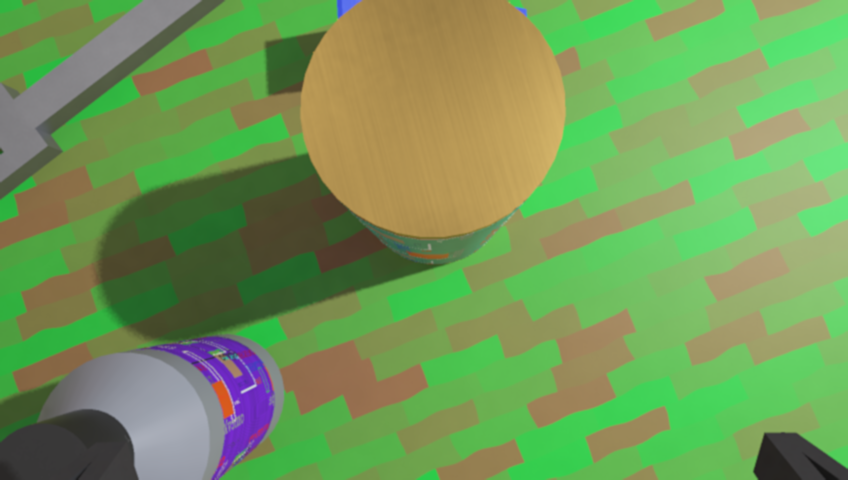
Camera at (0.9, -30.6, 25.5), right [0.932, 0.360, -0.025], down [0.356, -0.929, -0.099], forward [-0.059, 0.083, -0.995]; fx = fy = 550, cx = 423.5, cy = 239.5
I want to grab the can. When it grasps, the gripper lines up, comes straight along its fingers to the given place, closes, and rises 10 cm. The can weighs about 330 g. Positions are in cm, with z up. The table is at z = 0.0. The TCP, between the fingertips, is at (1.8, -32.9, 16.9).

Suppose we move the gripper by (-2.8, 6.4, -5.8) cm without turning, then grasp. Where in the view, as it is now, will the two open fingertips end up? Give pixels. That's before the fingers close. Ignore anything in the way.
(253, 129) and (603, 119)

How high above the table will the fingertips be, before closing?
11.1 cm

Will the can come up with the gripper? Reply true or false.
true

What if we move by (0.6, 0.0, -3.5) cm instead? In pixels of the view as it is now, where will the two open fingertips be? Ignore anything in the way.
(248, 422) and (688, 415)

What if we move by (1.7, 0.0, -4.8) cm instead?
(308, 428) and (711, 422)

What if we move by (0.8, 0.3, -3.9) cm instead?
(267, 409) and (696, 403)
